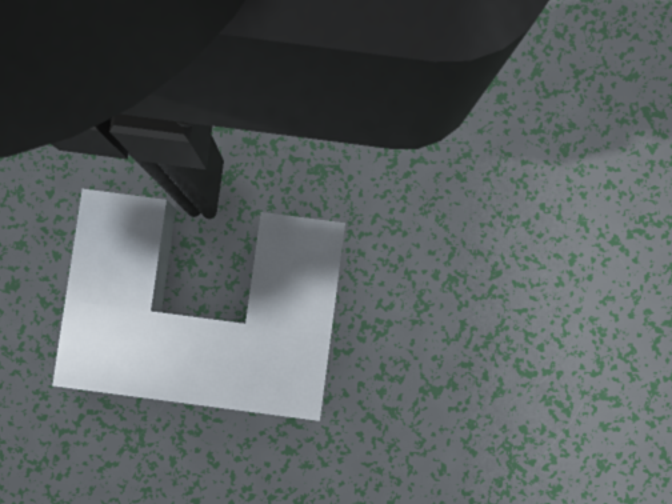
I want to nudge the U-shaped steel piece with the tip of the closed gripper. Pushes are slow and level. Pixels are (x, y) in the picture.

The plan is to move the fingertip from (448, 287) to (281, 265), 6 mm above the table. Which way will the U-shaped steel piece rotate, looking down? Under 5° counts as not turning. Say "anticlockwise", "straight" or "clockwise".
anticlockwise
